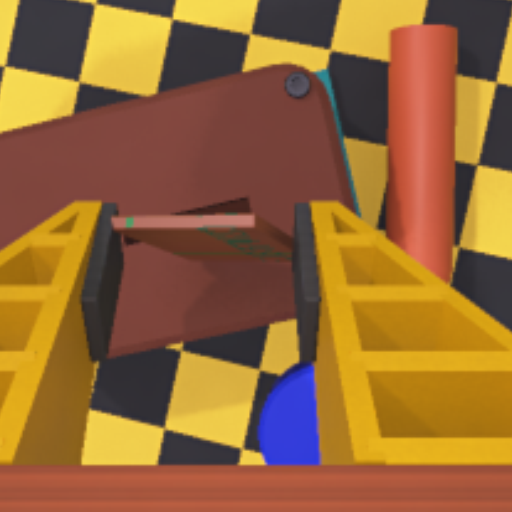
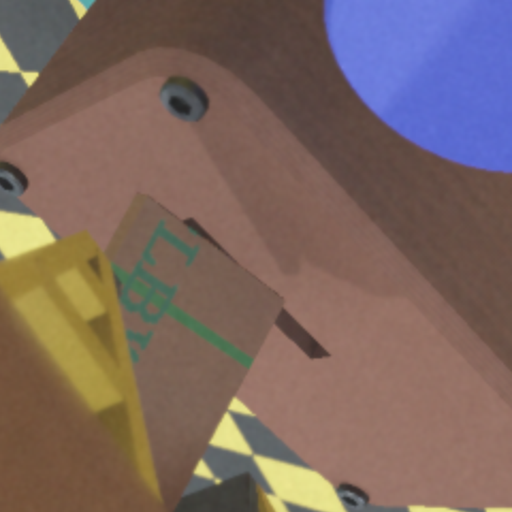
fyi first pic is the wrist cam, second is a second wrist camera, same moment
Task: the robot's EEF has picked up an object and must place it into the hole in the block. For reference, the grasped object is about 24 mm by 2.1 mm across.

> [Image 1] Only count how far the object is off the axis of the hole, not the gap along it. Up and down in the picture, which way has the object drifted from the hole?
Down

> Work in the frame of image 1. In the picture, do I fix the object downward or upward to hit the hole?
Fix it upward in the picture.

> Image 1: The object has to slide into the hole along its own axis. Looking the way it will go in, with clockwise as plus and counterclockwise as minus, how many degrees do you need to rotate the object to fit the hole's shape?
-13.1°

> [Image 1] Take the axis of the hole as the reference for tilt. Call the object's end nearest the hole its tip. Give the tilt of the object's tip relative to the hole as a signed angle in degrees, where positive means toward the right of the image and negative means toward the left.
+13.8°

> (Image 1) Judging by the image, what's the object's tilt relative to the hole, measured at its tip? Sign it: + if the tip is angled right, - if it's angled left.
13.8°

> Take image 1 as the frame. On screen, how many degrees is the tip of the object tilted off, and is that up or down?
12.7°, down

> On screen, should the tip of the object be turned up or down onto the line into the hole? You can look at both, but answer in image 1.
up

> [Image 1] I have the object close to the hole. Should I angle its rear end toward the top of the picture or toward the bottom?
Bottom

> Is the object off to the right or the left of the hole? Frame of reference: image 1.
It's off to the right.

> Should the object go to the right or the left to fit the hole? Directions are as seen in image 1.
It should go to the left.

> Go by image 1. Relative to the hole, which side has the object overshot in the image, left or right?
Right
